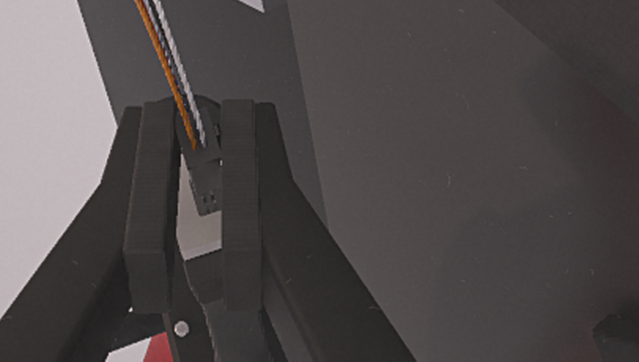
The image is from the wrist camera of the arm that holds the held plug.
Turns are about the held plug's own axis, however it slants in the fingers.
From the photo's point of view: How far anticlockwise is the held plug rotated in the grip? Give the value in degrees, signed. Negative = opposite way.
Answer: +16
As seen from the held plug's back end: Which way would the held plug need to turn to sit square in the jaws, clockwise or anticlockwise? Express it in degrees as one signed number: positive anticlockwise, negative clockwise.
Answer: -16
